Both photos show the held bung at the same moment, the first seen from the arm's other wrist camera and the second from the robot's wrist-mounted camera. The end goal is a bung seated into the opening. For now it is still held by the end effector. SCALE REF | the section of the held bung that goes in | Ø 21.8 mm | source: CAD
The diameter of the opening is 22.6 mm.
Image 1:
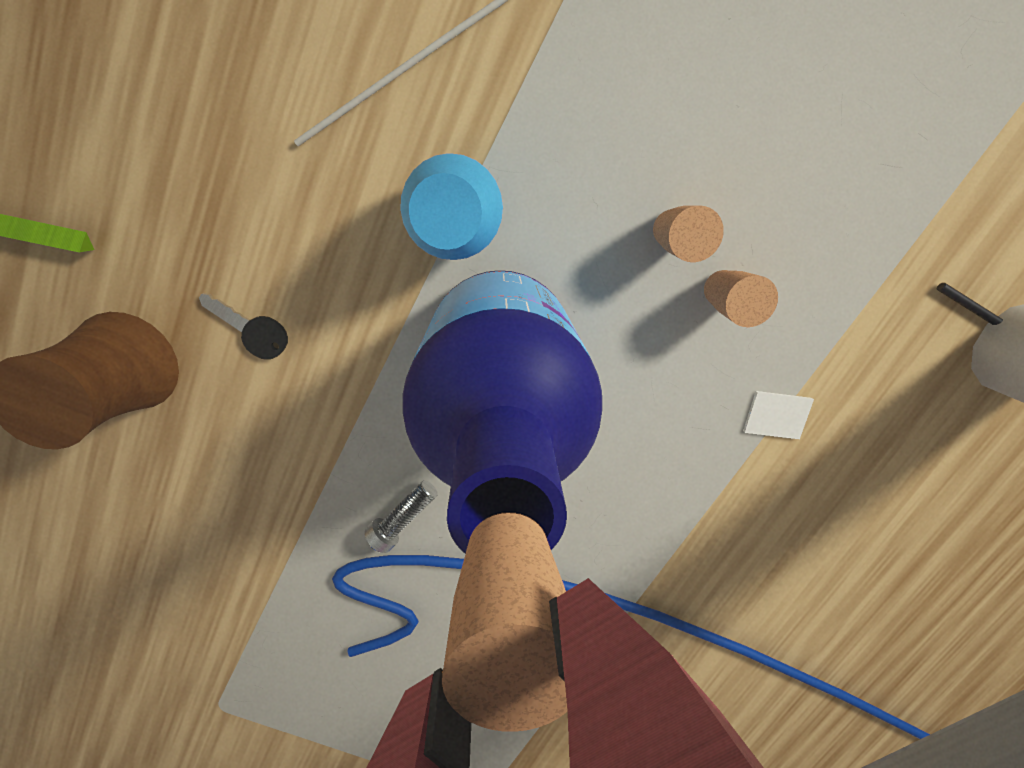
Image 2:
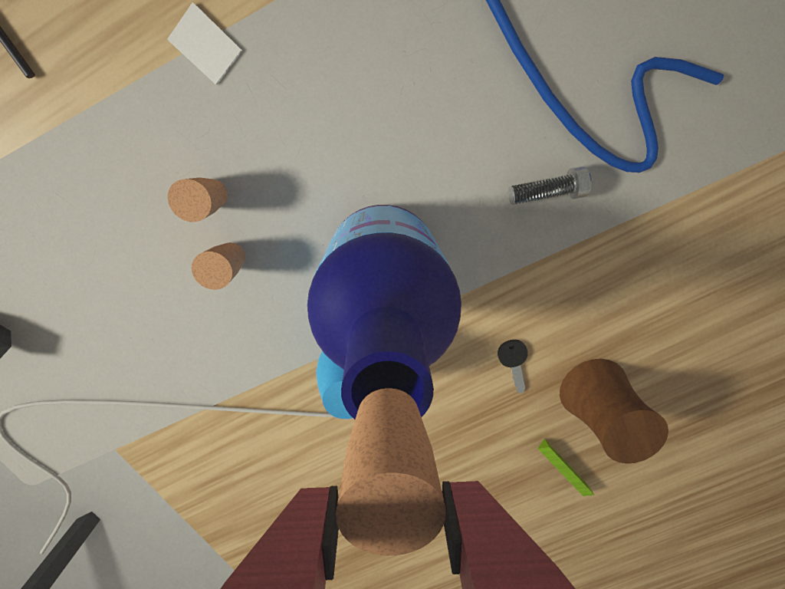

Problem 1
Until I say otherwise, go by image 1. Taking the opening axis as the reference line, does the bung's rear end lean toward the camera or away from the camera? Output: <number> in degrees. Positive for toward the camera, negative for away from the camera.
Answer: 0.1
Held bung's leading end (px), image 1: (507, 546)
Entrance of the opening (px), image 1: (507, 518)
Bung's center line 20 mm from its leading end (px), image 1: (510, 613)
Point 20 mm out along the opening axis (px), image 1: (509, 574)
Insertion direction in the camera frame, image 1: [-0.03, -0.35, 0.94]
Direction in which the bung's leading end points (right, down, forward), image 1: [-0.03, -0.35, 0.94]
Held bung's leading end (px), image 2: (388, 414)
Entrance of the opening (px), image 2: (387, 392)
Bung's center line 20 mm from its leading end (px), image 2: (389, 465)
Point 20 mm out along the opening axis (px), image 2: (388, 435)
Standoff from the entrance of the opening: 10.9 mm
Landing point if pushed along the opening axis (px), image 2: (387, 392)
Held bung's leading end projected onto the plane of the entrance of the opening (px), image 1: (506, 518)
